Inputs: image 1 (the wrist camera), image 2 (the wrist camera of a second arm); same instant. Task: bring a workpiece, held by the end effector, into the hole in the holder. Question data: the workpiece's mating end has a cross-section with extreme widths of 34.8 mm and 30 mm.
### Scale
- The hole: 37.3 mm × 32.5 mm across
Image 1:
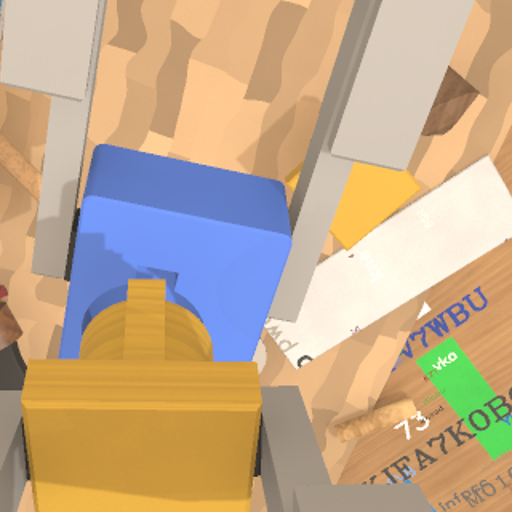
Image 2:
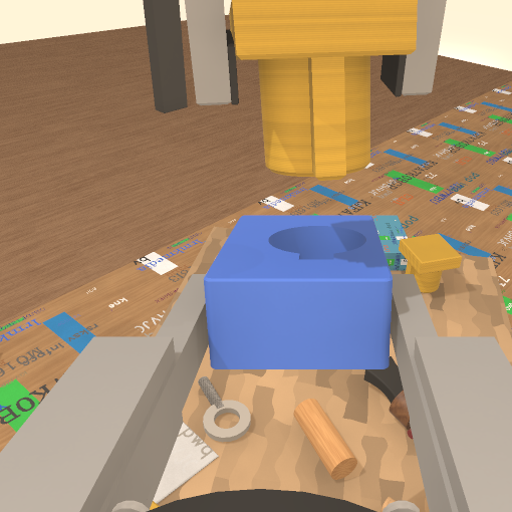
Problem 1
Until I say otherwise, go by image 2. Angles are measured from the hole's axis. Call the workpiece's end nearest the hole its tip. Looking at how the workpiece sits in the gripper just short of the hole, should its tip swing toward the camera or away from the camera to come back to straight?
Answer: Its tip should swing 2° toward the camera.
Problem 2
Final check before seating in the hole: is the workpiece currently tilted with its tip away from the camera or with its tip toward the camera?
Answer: It is tilted with its tip 2° away from the camera.
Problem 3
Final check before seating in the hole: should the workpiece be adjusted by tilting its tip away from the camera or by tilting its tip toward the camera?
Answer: It should be adjusted by tilting its tip 2° toward the camera.
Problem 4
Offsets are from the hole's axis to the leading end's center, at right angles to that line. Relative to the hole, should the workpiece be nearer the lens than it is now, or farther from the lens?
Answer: Farther
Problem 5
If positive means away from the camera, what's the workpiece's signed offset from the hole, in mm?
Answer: -16.9 mm
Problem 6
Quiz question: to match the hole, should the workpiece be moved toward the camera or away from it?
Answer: Away from it
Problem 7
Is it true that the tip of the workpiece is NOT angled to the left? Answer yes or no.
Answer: yes
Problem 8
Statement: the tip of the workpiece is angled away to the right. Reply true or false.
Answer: true
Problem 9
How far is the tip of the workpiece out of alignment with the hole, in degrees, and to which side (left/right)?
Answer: 2 degrees, right
